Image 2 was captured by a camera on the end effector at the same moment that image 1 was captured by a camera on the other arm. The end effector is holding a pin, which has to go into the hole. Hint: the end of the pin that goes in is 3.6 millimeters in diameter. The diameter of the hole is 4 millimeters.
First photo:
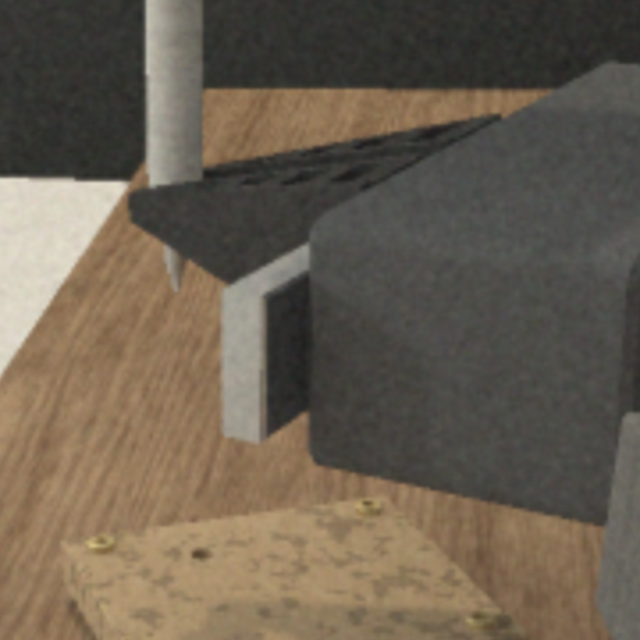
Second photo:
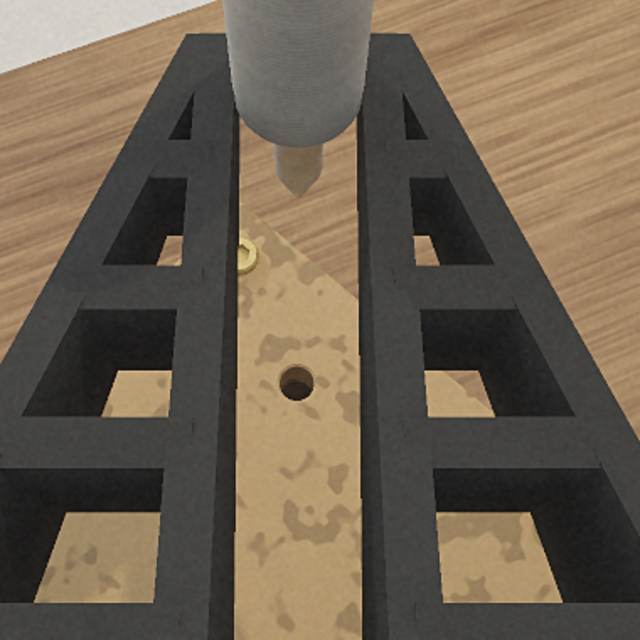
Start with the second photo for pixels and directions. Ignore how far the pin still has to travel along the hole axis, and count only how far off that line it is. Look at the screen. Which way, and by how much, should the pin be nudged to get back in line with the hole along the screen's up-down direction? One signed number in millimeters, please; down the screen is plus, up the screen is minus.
+4.4 mm
